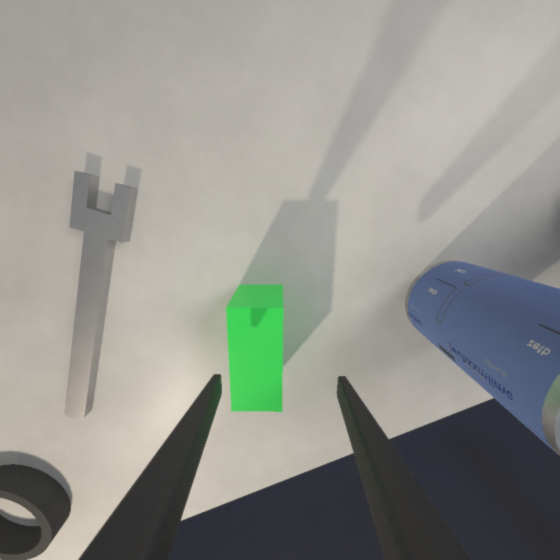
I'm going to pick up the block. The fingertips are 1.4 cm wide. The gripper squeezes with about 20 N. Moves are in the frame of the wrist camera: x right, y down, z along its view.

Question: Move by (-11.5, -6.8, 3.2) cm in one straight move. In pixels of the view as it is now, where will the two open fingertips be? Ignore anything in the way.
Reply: (64, 266) and (159, 267)

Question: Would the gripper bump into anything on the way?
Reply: Yes.
